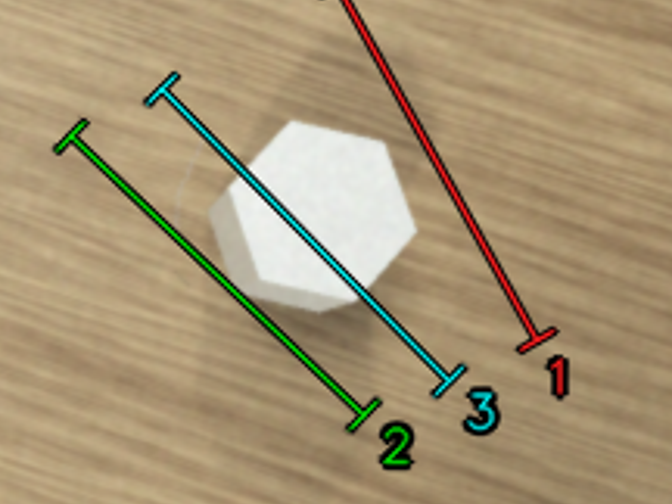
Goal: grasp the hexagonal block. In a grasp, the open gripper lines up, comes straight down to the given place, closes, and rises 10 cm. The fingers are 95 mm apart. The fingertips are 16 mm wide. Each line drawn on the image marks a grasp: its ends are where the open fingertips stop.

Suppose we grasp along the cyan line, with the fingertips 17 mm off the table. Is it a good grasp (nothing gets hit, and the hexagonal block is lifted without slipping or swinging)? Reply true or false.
true
